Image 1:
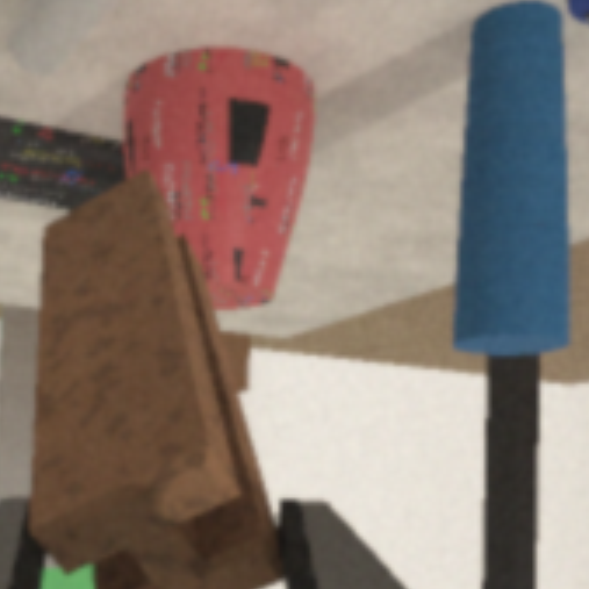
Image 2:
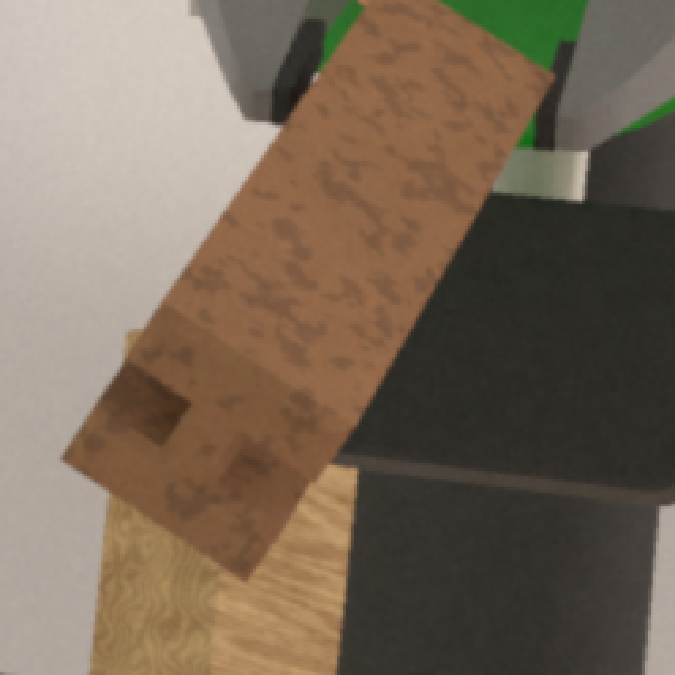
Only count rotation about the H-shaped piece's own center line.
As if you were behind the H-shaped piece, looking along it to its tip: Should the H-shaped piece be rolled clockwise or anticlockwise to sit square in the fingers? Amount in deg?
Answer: Clockwise, 28°
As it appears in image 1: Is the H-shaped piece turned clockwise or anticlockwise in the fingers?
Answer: Anticlockwise
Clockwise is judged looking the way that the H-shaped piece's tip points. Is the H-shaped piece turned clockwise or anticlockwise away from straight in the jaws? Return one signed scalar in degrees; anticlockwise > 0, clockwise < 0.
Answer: 28
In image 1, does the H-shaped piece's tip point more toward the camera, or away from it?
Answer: Away
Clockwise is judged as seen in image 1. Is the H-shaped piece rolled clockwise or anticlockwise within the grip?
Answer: Anticlockwise
